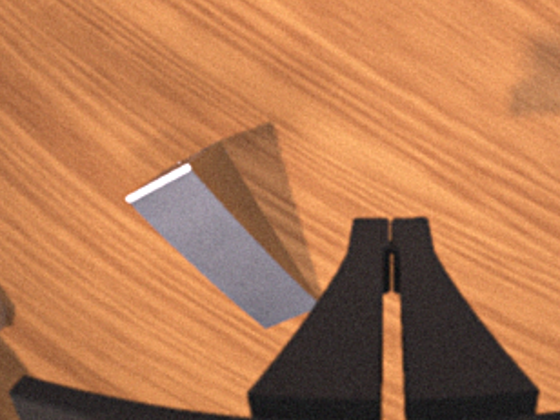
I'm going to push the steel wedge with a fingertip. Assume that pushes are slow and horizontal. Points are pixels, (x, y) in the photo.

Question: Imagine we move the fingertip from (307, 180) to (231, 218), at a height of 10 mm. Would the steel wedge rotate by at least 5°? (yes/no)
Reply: no

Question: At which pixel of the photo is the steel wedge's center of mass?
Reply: (219, 227)
